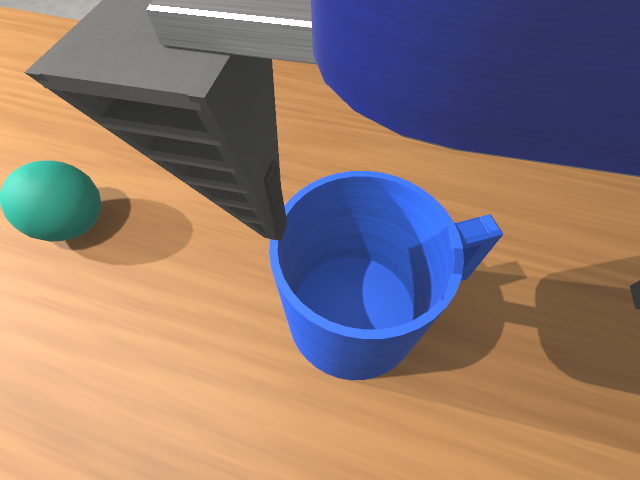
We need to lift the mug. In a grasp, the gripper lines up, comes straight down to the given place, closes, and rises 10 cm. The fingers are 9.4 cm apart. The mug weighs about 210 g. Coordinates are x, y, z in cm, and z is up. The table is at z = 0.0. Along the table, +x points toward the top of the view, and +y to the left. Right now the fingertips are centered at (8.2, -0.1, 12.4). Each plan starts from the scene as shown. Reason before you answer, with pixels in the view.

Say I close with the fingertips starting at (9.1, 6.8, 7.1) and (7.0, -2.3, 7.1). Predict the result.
Open fingertips: (241, 301) and (469, 351)
Their height above the table: 7.1 cm
Way in: clear.
The fingers overlap it by 1.3 cm from their tips.
They meet a corner or a slope.
That's too steep for friction to hold.
Answer: It slips out as the fingers close.

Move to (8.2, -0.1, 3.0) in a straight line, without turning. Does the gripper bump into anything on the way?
Path of the gripper's tip: (447, 262) to (393, 348)
Height above the table: 12.4 cm to 3.0 cm
After 4.0 cm, a finger hits the mug at (290, 293).
Answer: Yes

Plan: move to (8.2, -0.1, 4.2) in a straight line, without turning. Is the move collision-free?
Path of the gripper's tip: (447, 262) to (397, 342)
Height above the table: 12.4 cm to 4.2 cm
After 4.0 cm, a finger hits the mug at (290, 293).
Answer: No

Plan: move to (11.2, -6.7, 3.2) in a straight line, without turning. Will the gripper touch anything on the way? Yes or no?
Path of the gripper's tip: (447, 262) to (508, 290)
Height above the table: 12.4 cm to 3.2 cm
After 10.5 cm, a finger hits the mug at (432, 205).
Answer: Yes

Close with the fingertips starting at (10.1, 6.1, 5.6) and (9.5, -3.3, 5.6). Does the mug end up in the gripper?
Open fingertips: (265, 294) and (466, 303)
Their height above the table: 5.6 cm
Way in: clear.
The fingers overlap it by 2.9 cm from their tips.
Width at the pads: 7.6 cm
Once gripped, the pads press on it about 10° from head-on.
Weight: about 210 g
Center of mass: (367, 286), 1.6 cm horizontally from the middle of where it's gripped
The pads can hold that.
Answer: Yes
